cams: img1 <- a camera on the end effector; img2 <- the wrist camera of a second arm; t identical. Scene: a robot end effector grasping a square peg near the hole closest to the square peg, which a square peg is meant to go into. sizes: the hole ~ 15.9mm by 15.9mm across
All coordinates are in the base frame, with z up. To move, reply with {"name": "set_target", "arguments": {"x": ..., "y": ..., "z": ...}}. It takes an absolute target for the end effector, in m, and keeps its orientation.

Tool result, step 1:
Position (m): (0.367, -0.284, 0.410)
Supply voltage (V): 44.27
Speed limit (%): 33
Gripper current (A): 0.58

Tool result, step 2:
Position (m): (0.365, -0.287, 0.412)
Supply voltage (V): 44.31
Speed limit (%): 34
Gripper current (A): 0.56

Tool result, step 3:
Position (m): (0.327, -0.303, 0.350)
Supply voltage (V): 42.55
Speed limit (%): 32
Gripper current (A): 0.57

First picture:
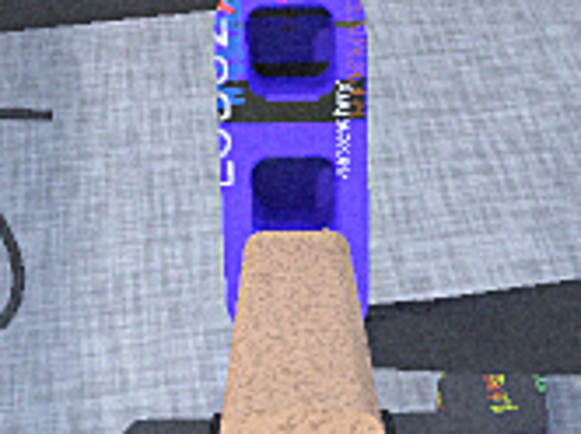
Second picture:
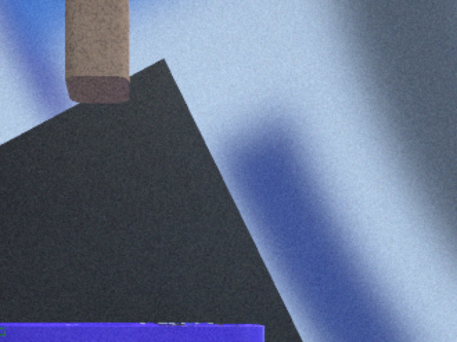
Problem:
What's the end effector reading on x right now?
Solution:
0.327 m
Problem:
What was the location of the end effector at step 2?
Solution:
(0.365, -0.287, 0.412)
